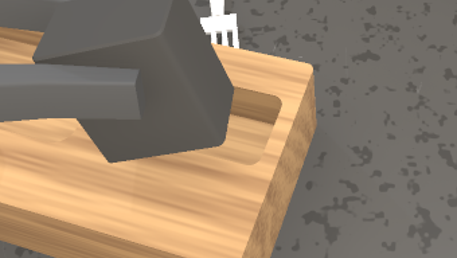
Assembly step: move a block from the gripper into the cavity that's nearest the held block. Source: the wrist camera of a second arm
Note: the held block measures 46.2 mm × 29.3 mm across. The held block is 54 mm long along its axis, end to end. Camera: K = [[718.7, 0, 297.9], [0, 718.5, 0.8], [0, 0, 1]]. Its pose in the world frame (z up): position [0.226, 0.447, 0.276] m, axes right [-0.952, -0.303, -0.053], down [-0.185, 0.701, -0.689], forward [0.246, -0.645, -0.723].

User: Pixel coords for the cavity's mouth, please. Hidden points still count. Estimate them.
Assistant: [212, 117]
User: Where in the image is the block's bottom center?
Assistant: [172, 124]
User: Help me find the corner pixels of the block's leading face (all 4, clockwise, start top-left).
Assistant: [127, 106], [233, 87], [223, 145], [108, 163]
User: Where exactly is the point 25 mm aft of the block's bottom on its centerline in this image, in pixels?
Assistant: [143, 78]
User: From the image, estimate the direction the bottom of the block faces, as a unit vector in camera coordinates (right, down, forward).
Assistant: [0.30, 0.75, 0.59]
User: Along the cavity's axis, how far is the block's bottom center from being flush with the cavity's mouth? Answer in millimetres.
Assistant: 13.9 mm
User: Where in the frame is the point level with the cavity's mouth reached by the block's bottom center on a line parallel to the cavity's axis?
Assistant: [179, 145]
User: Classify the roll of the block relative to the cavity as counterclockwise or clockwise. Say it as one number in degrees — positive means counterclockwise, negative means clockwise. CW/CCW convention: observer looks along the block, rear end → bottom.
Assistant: 15.4
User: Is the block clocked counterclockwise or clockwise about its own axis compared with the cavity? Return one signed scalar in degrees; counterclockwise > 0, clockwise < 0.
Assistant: 15.4
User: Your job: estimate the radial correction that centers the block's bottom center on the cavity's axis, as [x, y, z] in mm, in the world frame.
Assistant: [-7.3, -15.4, 0.0]
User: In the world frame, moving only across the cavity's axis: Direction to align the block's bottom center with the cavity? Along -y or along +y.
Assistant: -y
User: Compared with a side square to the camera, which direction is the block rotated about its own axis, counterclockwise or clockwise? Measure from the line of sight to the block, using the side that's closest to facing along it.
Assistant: Clockwise
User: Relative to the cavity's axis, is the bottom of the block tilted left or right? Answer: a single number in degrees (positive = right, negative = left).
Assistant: 11.0
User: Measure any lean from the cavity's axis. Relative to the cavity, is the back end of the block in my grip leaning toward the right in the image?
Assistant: No
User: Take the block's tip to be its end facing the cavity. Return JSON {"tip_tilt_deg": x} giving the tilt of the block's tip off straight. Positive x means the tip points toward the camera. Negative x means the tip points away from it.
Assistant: {"tip_tilt_deg": 12.0}
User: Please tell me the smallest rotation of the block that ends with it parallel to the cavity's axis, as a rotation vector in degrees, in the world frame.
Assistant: [-3, -16, 0]
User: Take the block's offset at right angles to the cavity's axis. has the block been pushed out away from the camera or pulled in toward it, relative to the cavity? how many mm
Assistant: pulled in toward the camera, 8.1 mm
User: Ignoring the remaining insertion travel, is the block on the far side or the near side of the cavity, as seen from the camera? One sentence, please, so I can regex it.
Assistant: It is on the near side.
